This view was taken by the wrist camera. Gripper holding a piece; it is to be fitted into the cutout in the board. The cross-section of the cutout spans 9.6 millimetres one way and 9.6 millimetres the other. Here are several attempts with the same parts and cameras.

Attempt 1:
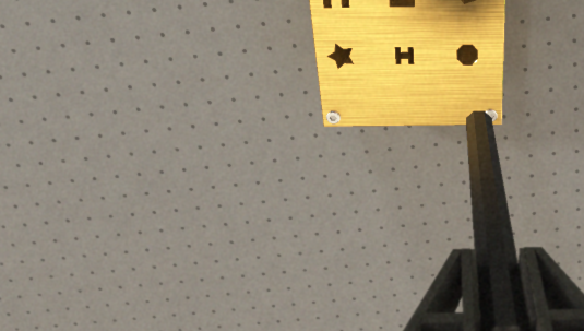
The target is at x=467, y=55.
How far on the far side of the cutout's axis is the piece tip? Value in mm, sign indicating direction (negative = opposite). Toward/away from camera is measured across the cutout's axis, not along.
1.3

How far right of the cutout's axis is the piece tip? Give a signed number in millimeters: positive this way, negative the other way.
1.5

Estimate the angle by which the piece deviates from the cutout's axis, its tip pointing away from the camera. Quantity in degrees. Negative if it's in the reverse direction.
1

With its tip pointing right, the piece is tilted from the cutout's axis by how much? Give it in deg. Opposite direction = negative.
0

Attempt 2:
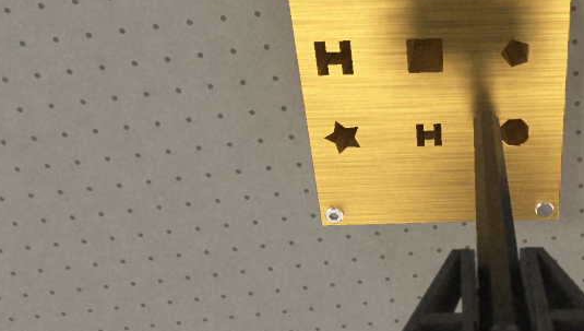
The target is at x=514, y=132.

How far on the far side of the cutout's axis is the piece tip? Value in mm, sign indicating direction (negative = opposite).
-5.7

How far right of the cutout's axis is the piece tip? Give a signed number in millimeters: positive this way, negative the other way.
-8.5

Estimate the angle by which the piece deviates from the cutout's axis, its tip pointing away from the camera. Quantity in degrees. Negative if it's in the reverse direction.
1

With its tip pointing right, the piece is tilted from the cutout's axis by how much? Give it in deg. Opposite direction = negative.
1

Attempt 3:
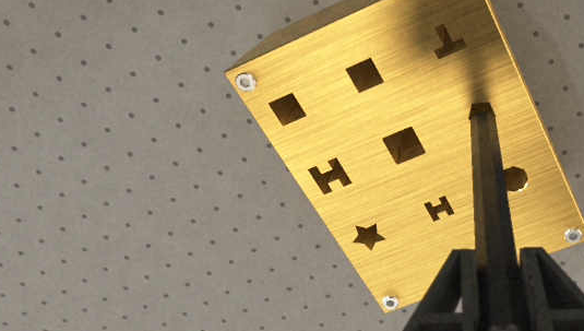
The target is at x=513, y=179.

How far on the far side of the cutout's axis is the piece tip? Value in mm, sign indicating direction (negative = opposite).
-23.5

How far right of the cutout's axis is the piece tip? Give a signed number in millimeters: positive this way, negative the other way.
-6.6

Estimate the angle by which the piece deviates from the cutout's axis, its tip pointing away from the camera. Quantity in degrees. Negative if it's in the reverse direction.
1

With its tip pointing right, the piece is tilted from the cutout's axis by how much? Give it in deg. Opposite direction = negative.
1

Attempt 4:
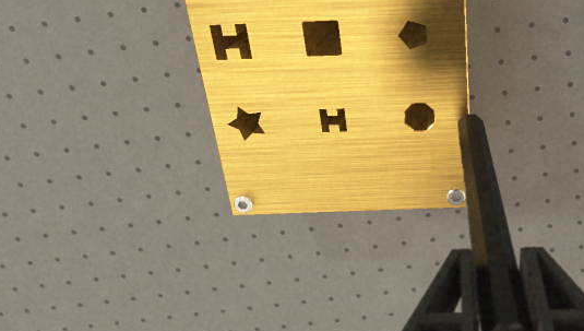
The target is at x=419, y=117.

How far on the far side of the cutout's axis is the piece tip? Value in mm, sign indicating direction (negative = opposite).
1.9

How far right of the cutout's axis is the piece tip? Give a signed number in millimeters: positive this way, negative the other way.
16.6

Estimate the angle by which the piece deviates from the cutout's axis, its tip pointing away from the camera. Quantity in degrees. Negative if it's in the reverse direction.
0

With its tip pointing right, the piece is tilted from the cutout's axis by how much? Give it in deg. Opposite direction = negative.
-3
